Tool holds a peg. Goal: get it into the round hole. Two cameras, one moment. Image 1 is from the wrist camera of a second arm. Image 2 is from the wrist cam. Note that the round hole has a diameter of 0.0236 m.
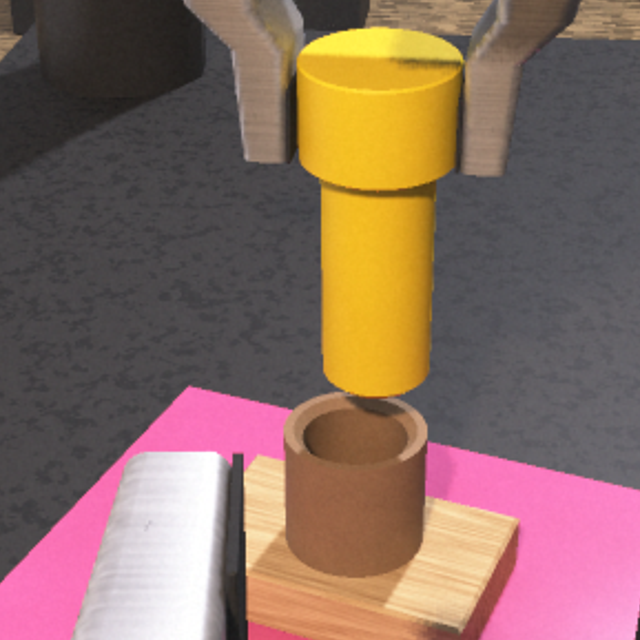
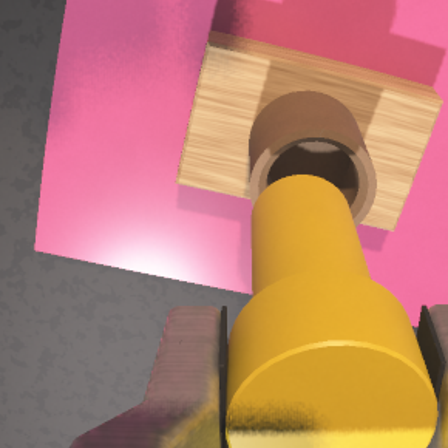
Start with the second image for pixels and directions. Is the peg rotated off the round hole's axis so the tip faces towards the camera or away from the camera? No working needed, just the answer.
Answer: away

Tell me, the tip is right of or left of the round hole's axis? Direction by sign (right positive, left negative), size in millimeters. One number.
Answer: -4.3
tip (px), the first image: (376,373)
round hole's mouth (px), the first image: (355,429)
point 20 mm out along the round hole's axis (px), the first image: (356,351)
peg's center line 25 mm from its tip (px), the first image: (377,273)
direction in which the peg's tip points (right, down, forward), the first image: [0.02, 0.82, 0.57]
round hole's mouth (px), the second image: (313,188)
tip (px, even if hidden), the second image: (300,217)
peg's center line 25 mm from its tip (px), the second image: (308,270)
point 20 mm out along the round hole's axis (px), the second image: (321,227)
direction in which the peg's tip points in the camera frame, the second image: [-0.01, -0.49, 0.87]
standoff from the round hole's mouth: 14.7 mm
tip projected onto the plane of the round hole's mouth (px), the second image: (296,189)
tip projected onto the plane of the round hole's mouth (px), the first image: (374,430)
